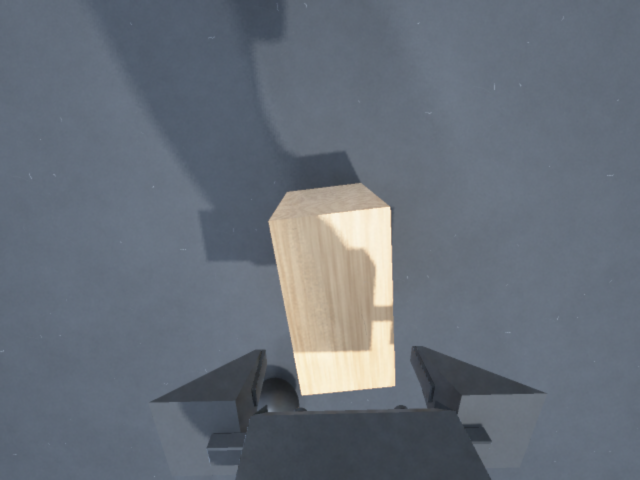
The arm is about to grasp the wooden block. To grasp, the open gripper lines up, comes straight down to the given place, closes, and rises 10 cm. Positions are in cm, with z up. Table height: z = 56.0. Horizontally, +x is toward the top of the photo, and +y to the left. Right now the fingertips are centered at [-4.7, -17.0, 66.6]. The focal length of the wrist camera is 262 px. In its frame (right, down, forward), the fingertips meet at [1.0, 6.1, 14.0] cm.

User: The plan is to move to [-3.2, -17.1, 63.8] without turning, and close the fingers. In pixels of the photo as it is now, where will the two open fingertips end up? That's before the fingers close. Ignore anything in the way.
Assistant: [274, 302] and [399, 299]

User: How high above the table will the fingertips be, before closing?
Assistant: 7.8 cm

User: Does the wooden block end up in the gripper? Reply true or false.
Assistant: true

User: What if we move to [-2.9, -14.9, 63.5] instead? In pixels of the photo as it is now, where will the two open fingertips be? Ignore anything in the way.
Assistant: [238, 296] and [362, 293]

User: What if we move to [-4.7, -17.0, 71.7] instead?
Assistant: [241, 465] and [459, 459]

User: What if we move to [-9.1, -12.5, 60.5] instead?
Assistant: [227, 343] and [322, 341]

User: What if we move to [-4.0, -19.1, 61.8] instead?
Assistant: [307, 296] and [417, 294]

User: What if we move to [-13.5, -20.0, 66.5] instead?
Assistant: [322, 462] and [439, 459]

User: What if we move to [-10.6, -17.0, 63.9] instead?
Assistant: [279, 394] and [387, 391]

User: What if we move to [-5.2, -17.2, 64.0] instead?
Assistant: [277, 331] and [398, 329]
